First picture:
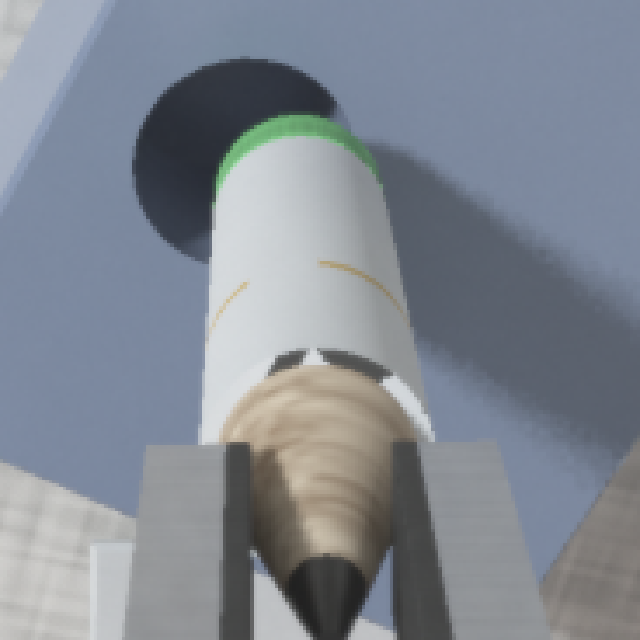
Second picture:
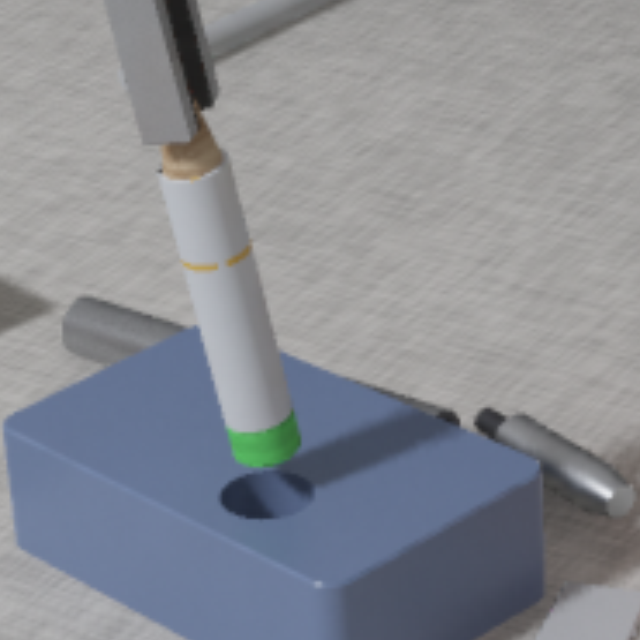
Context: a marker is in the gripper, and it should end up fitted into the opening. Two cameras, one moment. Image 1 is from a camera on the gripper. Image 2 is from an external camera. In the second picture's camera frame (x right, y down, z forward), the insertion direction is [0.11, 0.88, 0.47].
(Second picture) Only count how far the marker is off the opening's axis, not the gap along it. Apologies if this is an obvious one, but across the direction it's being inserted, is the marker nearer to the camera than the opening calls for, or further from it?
further
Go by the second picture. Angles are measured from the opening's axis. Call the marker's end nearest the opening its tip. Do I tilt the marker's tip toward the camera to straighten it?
Yes.
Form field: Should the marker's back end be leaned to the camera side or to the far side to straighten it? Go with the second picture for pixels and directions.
The back end should be leaned 3° to the far side.
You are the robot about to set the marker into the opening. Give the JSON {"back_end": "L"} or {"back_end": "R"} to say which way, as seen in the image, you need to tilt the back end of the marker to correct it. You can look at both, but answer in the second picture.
{"back_end": "R"}
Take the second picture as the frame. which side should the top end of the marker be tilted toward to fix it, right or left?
right
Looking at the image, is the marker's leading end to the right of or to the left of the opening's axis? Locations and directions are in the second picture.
right
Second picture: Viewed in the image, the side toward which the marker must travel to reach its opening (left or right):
Left
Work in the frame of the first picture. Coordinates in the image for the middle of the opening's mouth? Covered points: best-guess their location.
[244, 165]
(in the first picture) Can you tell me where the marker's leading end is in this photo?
[298, 194]
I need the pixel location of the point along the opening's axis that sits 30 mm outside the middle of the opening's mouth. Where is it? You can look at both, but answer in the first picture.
[283, 315]
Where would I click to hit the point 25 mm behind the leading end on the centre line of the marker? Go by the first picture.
[304, 279]
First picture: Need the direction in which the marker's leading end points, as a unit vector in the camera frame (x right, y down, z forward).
[0.00, -0.33, 0.94]
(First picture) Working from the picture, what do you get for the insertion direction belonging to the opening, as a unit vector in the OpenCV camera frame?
[-0.09, -0.45, 0.89]
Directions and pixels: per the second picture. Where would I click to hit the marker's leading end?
[268, 451]
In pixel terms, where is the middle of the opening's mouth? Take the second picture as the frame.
[267, 495]
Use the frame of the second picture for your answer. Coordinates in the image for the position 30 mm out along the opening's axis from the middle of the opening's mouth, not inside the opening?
[257, 356]
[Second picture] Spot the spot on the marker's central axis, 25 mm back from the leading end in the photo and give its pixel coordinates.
[239, 340]
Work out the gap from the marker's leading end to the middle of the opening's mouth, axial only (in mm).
7.6
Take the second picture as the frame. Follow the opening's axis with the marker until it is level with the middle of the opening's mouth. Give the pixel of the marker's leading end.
[271, 485]
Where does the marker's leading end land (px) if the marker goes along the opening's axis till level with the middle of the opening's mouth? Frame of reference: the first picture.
[288, 160]
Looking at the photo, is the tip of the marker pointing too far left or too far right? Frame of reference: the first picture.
It's pointing too far right.
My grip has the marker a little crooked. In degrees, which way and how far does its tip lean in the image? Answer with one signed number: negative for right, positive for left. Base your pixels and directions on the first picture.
-3°
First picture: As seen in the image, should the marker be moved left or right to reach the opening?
Left
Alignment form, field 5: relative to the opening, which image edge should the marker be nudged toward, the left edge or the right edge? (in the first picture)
Left edge
